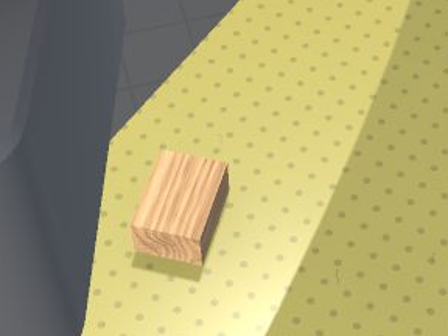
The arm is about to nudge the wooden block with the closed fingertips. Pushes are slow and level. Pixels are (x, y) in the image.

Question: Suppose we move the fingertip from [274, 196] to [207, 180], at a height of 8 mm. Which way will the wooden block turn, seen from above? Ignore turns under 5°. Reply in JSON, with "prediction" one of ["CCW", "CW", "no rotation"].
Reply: {"prediction": "CCW"}
